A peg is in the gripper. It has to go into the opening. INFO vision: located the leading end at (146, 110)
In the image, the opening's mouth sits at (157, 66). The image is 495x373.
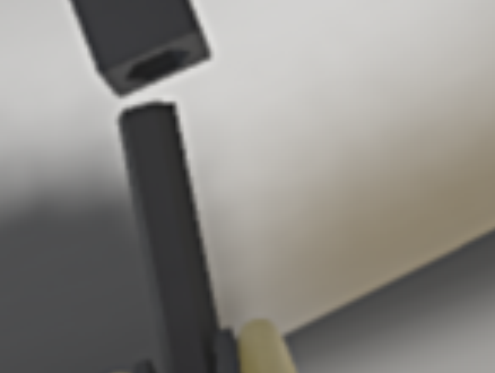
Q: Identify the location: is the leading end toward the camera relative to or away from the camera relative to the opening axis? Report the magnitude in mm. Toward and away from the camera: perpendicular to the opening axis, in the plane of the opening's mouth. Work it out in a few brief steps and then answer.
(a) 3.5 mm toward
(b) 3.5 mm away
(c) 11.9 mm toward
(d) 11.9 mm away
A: Leading end at (146, 110), opening at (157, 66)
Gap along the axis ≈ 5.9 mm
Pushed straight in, it lands at (129, 67)
Its miss has a component of 9.5 px toward the camera
Scale that way ≈ 2.72 px/mm
Offset = 9.5 / 2.72 = 3.5 mm
Answer: a

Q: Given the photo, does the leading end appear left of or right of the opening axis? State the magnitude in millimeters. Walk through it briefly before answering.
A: Leading end at (146, 110), opening at (157, 66)
Gap along the axis ≈ 5.9 mm
Pushed straight in, it lands at (129, 67)
Its miss has a component of 26.4 px left
Scale that way ≈ 7.94 px/mm
Offset = 26.4 / 7.94 = 3.3 mm
Answer: Left, 3.3 mm

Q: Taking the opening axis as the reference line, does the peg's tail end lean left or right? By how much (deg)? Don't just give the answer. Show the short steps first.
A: Leading end at (146, 110)
30 mm back along its center line: (191, 346)
If it were straight, that would be at (232, 334)
The difference has a component of 42.0 px left
At about 8.13 px/mm, that's 42.0 / 8.13 = 5.2 mm
Its tail end leans asin(5.2 / 30) = 10° that way, so its leading end points right
Answer: Left, 10°
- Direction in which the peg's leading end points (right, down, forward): [-0.19, -0.98, 0.05]
